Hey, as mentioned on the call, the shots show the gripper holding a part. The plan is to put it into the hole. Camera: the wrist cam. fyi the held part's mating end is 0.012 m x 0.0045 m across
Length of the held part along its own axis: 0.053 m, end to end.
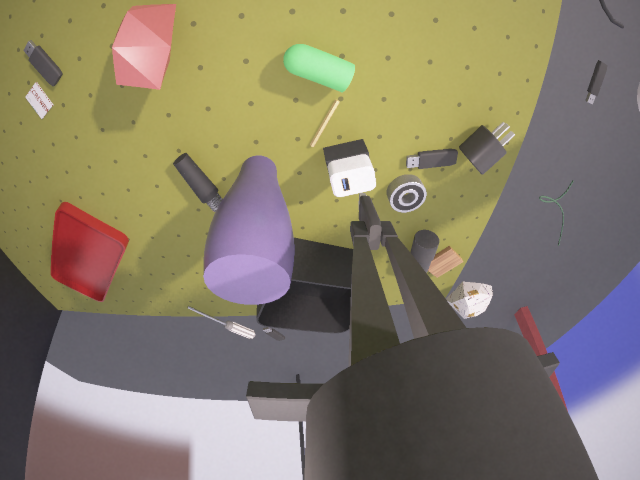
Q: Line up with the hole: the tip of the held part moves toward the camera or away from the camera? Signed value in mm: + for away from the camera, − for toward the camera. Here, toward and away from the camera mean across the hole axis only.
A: 7.0
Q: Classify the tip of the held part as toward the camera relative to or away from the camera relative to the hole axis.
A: Toward
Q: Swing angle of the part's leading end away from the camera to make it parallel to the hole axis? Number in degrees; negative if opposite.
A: -18
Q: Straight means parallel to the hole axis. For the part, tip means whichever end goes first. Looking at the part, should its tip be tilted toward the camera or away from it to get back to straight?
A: toward
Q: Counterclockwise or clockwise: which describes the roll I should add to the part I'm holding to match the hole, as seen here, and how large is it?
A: Counterclockwise, 14°.
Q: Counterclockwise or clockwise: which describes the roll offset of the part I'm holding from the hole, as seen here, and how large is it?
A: Clockwise, 14°.
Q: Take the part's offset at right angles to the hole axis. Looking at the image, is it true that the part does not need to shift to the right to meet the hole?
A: Yes
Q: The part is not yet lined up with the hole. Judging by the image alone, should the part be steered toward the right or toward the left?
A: Toward the left
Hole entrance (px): (345,184)
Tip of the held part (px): (361,200)
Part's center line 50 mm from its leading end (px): (373,234)
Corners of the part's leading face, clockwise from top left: (359,192), (365,193), (364,208), (358,208)
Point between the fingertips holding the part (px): (370,226)
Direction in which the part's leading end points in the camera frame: [0.00, -0.47, 0.88]
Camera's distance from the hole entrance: 23.9 cm
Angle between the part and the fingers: 0°
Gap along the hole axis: 31.9 mm
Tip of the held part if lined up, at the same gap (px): (352,210)
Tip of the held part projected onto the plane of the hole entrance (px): (354,175)
